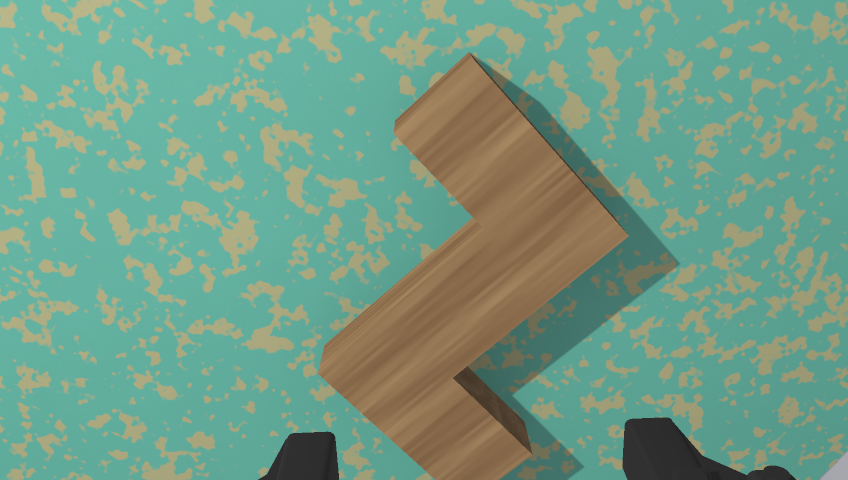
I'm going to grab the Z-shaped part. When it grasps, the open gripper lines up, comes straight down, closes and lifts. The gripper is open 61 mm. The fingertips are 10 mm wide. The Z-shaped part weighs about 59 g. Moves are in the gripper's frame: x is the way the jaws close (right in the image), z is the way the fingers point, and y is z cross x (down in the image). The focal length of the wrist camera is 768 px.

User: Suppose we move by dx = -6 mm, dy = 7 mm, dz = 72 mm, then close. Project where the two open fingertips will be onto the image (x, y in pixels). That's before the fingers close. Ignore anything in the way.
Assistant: (340, 333) and (540, 325)

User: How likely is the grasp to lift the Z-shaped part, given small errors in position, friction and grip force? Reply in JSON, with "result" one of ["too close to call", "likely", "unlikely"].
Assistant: {"result": "too close to call"}
